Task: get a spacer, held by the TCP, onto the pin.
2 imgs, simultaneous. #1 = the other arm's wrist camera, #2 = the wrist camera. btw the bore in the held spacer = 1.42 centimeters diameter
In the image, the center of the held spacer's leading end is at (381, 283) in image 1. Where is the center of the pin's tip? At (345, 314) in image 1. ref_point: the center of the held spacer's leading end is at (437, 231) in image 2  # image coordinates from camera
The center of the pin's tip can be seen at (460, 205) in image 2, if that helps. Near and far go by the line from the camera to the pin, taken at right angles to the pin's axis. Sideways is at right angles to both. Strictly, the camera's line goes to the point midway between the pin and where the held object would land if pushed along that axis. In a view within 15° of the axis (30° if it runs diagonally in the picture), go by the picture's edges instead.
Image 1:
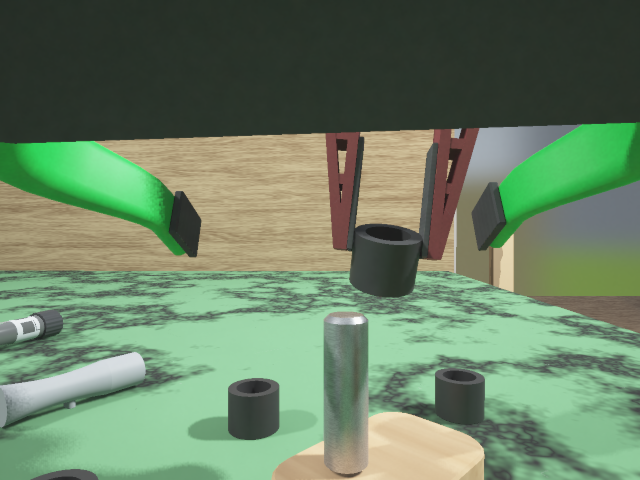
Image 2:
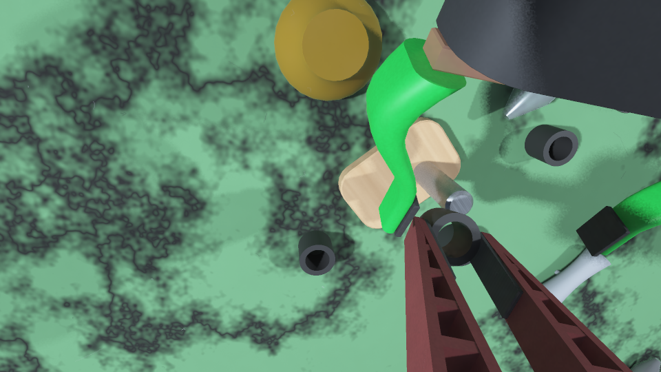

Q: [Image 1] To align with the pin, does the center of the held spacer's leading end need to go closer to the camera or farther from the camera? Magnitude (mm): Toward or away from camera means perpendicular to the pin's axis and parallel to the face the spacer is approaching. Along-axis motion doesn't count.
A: closer, 10.9 mm

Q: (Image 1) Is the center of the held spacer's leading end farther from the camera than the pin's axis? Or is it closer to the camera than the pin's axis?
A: farther

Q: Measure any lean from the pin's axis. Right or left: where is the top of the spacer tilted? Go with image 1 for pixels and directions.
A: right

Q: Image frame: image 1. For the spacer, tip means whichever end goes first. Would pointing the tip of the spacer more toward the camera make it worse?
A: No
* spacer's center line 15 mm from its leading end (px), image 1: (387, 239)
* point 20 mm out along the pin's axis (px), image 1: (345, 248)
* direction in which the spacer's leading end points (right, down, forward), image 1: [-0.08, 0.94, 0.32]
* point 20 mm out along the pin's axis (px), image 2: (484, 226)
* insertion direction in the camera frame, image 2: [-0.13, -0.36, 0.93]
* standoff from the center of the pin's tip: 8.2 mm
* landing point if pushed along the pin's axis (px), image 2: (430, 222)
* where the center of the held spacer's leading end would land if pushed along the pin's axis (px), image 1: (381, 308)
